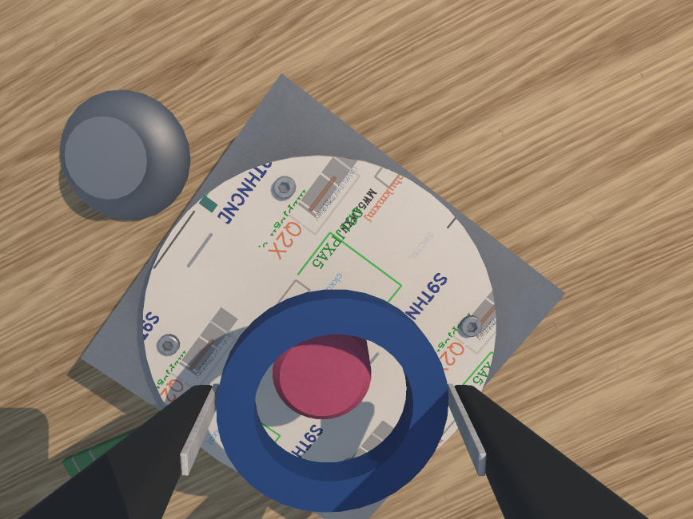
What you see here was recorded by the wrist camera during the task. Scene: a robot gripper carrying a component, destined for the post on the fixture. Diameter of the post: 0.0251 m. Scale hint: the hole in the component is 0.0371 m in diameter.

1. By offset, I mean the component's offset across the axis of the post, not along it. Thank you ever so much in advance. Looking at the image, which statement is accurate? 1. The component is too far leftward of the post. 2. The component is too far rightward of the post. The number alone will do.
2
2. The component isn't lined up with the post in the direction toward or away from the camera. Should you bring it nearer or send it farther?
Nearer
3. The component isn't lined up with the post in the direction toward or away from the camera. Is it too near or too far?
Too far
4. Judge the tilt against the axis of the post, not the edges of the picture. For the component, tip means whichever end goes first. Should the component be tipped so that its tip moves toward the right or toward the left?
Its tip should move toward the right.
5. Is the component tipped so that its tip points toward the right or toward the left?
Its tip points toward the left.
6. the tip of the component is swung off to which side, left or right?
left
